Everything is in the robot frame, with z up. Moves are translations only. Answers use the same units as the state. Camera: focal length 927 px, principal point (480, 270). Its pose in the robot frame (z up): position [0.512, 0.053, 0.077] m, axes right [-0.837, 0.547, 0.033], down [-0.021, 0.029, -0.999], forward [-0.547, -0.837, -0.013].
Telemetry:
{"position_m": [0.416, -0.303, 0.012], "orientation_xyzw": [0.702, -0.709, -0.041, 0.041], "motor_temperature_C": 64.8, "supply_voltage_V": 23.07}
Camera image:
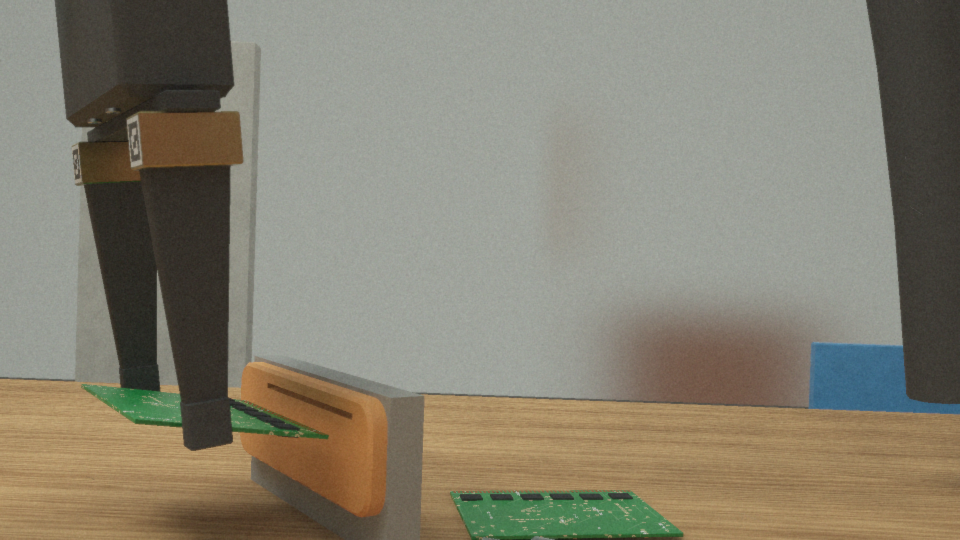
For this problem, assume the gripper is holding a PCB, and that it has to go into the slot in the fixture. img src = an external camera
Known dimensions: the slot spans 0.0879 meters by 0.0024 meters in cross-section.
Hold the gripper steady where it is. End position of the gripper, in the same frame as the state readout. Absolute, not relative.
[0.416, -0.303, 0.012]
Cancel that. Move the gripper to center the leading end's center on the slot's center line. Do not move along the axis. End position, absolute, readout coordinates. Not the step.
[0.416, -0.300, 0.019]
